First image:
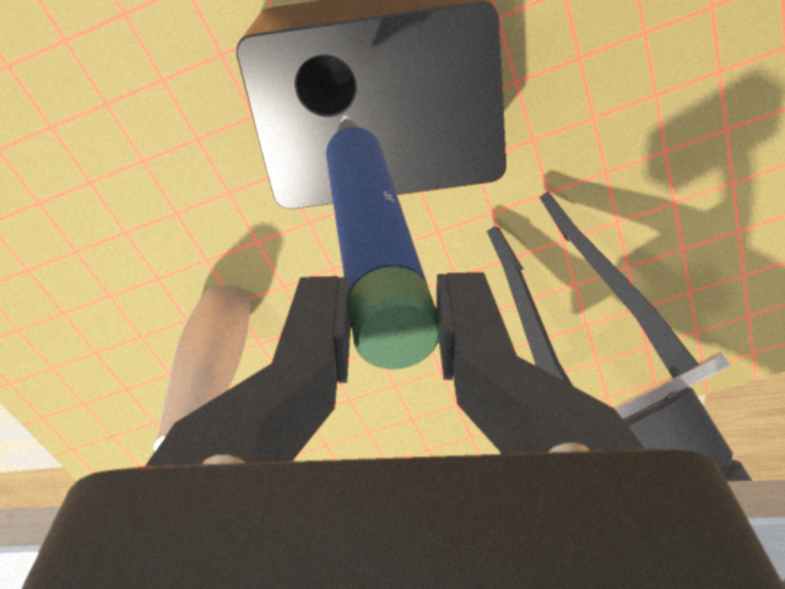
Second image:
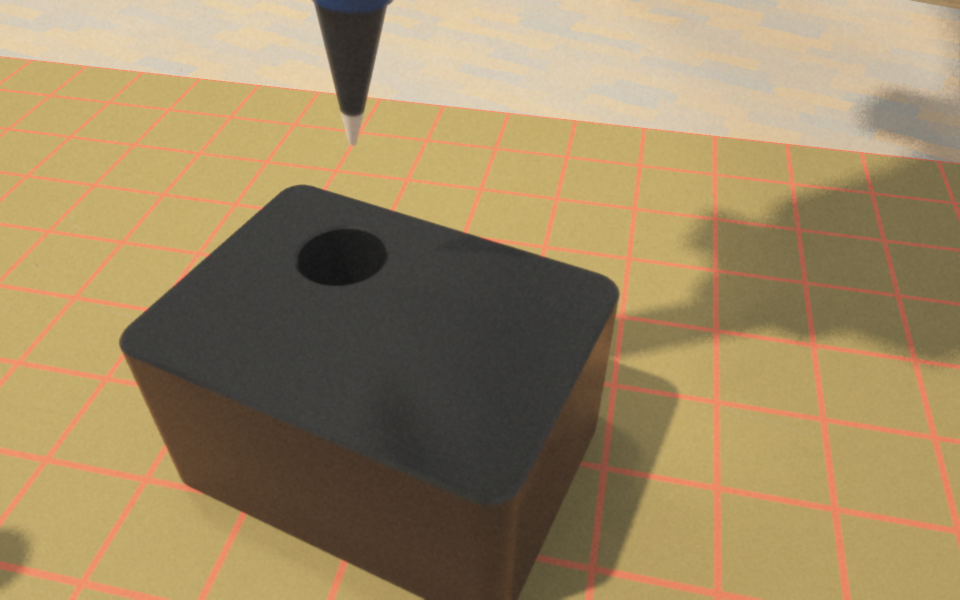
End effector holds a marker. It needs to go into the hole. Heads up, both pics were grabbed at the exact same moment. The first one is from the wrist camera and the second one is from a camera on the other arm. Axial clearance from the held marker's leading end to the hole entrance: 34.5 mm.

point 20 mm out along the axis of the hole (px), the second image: (331, 186)
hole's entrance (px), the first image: (325, 86)
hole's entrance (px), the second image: (341, 254)
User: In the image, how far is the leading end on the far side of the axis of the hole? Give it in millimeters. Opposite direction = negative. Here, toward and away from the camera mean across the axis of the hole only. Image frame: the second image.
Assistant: -6
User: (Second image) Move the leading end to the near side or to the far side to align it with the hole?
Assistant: far side
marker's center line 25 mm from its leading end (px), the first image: (351, 144)
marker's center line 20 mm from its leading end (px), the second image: (351, 56)
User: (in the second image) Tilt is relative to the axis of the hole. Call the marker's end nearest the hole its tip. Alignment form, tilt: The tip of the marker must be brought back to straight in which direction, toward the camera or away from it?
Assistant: The tip must be brought back 5° toward the camera.
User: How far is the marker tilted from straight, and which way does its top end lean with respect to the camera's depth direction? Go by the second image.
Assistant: 5 degrees, top end toward the camera
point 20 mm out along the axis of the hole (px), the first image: (321, 103)
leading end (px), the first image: (345, 117)
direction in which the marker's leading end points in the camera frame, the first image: [-0.16, -0.54, 0.83]
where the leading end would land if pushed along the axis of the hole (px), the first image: (349, 87)
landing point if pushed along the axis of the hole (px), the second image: (368, 267)
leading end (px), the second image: (352, 143)
